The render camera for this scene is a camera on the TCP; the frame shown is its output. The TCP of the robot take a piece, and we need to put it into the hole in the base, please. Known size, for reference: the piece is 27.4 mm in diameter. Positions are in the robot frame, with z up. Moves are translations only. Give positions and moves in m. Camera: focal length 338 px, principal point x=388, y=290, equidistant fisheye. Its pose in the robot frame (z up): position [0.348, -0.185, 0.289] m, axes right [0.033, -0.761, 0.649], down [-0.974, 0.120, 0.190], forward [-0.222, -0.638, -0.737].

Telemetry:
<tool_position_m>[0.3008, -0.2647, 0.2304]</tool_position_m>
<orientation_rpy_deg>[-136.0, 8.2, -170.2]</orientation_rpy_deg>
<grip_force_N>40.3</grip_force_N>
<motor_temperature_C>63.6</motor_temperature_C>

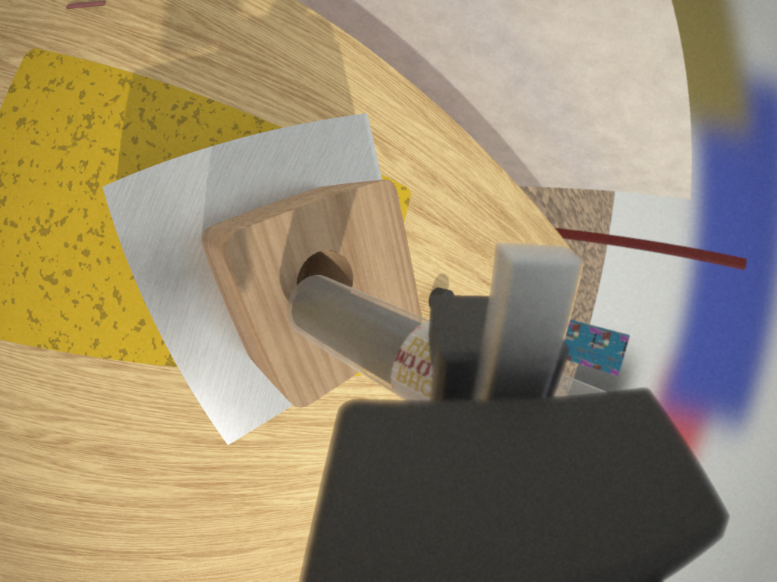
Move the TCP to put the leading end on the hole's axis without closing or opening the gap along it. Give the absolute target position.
[0.3078, -0.2768, 0.2304]
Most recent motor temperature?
63.6 C
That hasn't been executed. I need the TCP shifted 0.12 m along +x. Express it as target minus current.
[0.1200, 0.0000, 0.0000]
